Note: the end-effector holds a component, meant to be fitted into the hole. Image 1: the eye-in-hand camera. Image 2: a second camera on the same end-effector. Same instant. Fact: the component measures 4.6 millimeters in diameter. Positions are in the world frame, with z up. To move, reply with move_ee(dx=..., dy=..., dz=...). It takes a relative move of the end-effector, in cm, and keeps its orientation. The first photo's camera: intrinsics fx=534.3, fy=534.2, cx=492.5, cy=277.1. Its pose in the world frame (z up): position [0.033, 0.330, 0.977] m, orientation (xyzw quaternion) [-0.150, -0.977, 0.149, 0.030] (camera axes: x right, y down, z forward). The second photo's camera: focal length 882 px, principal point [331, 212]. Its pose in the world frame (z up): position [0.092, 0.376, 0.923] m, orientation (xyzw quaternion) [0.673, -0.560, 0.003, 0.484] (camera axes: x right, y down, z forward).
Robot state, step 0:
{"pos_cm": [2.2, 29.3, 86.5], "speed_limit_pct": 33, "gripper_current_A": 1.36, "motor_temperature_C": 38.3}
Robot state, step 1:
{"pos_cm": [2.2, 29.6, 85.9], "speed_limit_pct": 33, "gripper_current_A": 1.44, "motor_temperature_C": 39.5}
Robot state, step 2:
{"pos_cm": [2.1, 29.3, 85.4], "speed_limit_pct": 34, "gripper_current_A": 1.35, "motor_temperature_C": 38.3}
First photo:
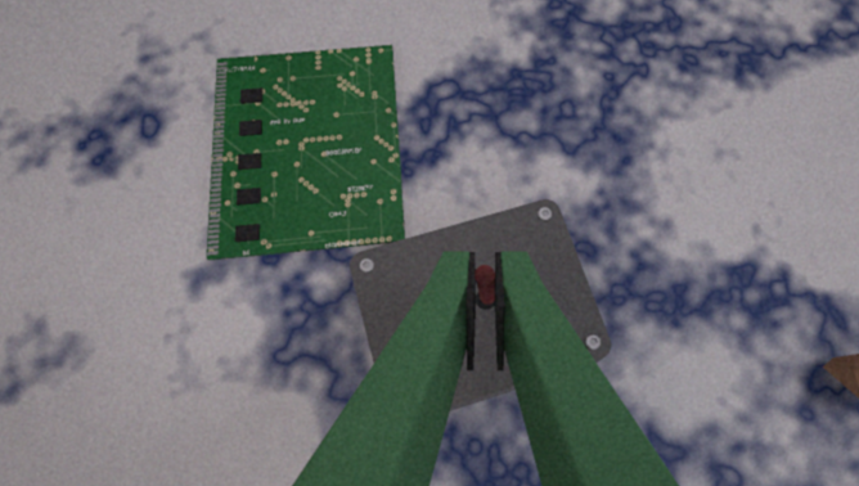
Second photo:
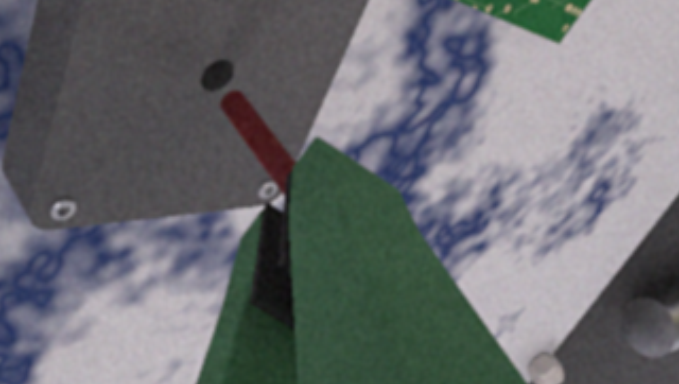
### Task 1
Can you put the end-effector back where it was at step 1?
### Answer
move_ee(dx=0.1, dy=0.3, dz=0.5)

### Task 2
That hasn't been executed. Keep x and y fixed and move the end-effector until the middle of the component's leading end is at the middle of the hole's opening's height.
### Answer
move_ee(dx=0.0, dy=0.0, dz=-0.8)

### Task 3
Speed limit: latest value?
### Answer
34%
